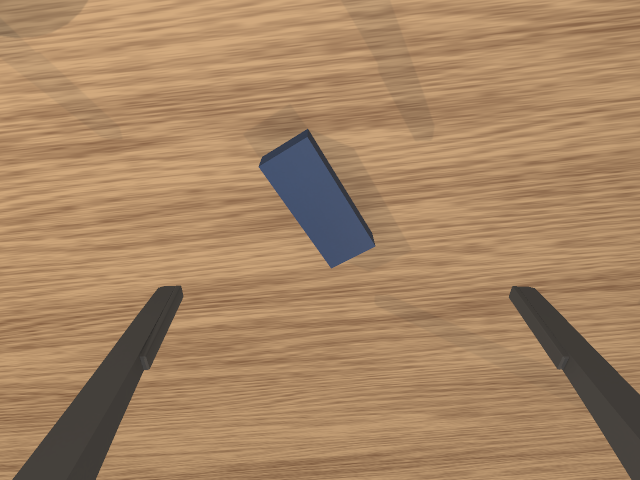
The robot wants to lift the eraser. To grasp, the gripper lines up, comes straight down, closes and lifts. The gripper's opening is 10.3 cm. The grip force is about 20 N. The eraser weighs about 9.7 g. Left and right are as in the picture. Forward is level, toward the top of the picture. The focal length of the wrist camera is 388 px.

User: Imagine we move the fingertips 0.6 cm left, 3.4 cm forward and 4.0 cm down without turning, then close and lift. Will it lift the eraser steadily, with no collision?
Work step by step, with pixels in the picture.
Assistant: Open fingertips: [182, 145] and [468, 146]
Their height above the table: 0.7 cm
Way in: clear.
The fingers overlap it by 0.5 cm from their tips.
They only catch its edge, so the first finger pushes it aside.
Answer: No
